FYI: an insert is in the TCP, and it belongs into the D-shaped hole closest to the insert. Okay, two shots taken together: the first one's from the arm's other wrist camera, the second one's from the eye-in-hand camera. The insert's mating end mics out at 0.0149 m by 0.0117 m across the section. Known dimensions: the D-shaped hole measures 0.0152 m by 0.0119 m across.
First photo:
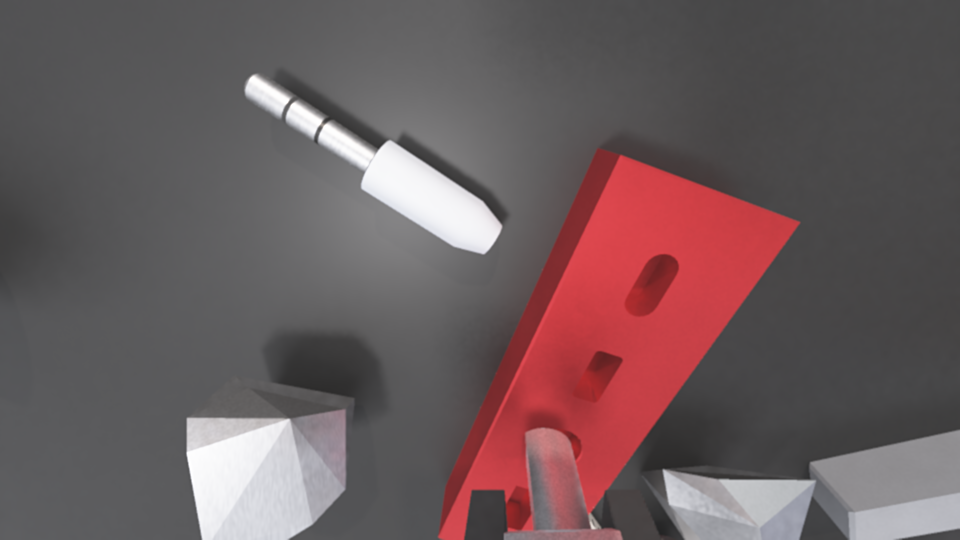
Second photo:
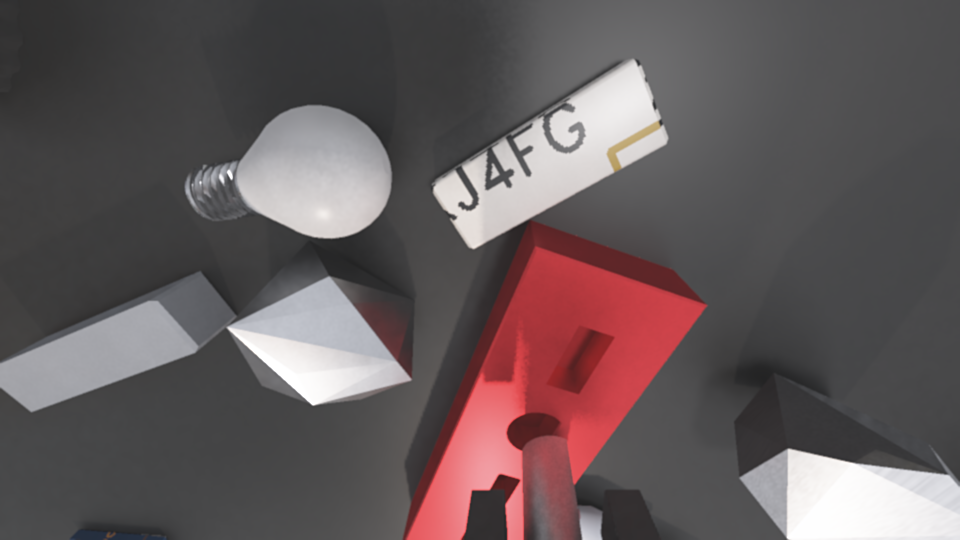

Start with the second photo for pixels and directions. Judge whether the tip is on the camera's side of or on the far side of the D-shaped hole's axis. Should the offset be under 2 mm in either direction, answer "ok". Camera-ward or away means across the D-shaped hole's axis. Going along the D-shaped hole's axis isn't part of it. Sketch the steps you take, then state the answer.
The second photo: tip at (549, 454), D-shaped hole at (535, 433)
The first photo: tip at (542, 448), D-shaped hole at (553, 450)
Let g be the gap along the axis, d the offset away from the second photo's camera, and s the offset to the right in the second photo
s ≈ 3.1 mm
In the second photo it looks 5.0 mm out along the axis: 0.77 g + 0.64 d - 0.01 s = 5.0
In the first photo it looks -0.8 mm out along the axis: 0.76 g - 0.65 d - 0.03 s = -0.8
Solving: g = 2.9 mm, d = 4.4 mm
So: Far side
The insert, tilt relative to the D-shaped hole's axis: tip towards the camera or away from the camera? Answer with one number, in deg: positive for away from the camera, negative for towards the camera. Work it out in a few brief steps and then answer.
If it were straight, the insert would be seen about 53° from end-on
It's seen about 52° from end-on
Its back end leans 53 - 52 = 1° towards the camera, so its tip points away from the camera
So: +1
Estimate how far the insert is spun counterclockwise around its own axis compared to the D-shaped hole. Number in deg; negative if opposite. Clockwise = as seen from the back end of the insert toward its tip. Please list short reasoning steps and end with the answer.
Across its tip, its midline runs from (529, 453) to (570, 454)
Matched to the D-shaped hole, that would run from (530, 448) to (568, 460)
So it's rolled about 23° counterclockwise
So: +23
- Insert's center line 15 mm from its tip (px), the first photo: (551, 505)
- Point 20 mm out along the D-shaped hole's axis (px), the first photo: (566, 526)
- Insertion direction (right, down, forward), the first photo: [0.05, -0.39, 0.92]
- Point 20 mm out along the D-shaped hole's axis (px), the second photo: (542, 511)
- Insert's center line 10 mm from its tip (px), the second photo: (553, 491)
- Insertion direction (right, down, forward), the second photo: [0.06, -0.44, 0.90]
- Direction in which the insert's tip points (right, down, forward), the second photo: [0.08, -0.43, 0.90]
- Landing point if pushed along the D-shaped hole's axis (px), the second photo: (548, 444)
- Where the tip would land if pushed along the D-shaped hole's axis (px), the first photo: (540, 439)
